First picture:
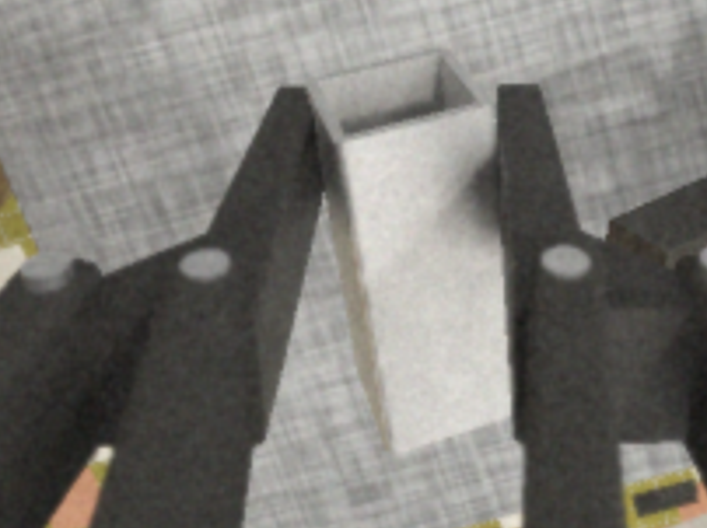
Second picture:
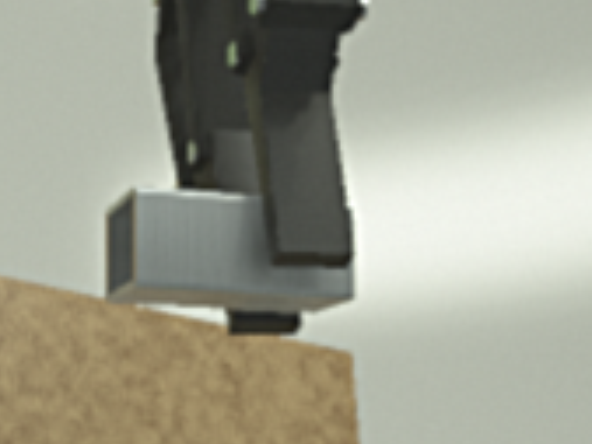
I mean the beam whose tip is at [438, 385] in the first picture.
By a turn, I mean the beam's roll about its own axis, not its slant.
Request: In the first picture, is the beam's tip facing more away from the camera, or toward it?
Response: Away

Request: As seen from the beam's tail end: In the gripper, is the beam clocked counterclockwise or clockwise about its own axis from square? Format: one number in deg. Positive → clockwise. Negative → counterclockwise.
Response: -18

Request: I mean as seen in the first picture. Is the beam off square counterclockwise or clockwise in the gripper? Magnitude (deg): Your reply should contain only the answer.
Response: 18 degrees counterclockwise
